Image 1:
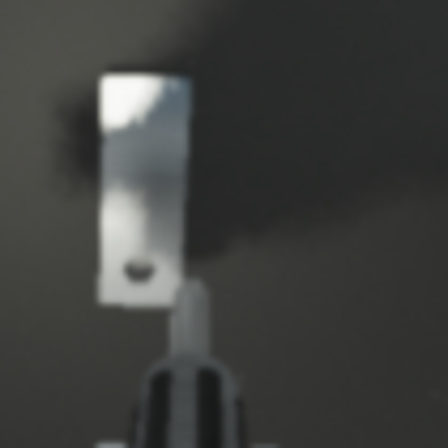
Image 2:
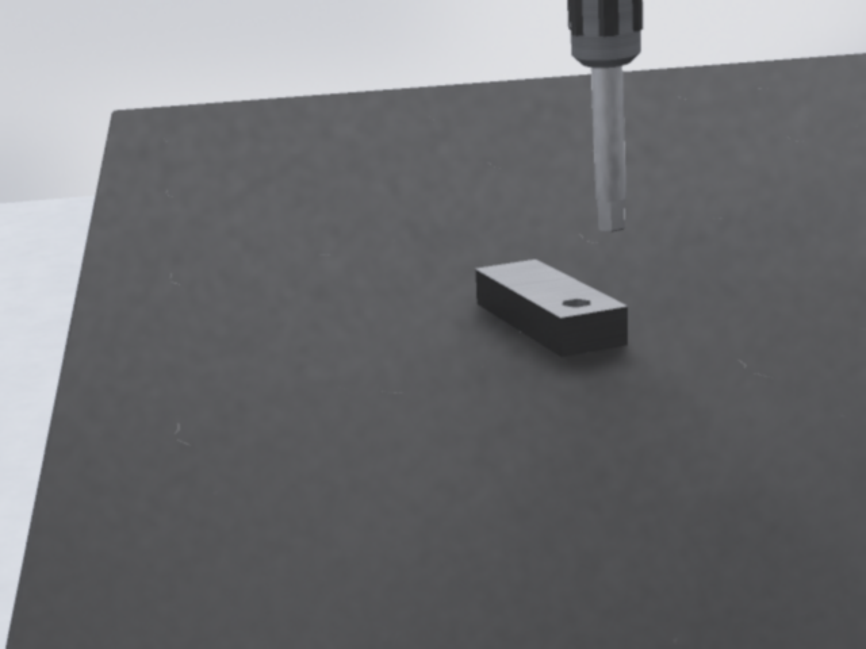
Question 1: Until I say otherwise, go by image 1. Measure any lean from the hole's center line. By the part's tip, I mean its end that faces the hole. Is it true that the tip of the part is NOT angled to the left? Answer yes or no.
yes
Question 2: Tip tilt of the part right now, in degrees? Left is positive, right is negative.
-4°
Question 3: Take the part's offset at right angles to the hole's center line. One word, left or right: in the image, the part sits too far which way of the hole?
right
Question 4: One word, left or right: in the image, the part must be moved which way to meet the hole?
left
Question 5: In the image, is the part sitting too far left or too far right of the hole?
Right
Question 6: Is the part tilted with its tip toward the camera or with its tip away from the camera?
It's tilted 3° with its tip toward the camera.
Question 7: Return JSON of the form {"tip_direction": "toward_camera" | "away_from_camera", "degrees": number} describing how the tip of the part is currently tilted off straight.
{"tip_direction": "toward_camera", "degrees": 3}
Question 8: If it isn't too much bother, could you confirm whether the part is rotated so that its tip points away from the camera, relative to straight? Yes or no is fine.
No
